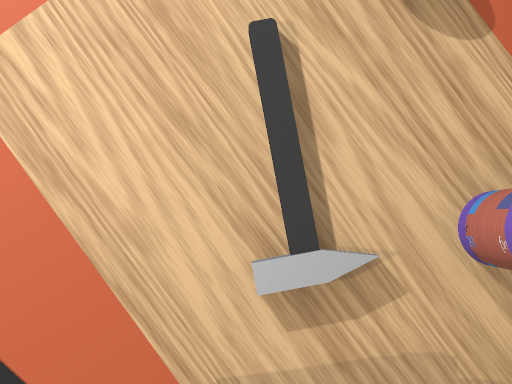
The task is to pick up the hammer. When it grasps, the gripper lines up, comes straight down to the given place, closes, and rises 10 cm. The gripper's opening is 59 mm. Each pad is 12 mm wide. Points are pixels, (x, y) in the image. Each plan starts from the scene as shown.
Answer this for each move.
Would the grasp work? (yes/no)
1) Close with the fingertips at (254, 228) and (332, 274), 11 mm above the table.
no
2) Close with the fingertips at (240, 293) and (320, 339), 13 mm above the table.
no
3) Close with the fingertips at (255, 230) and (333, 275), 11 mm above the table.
no
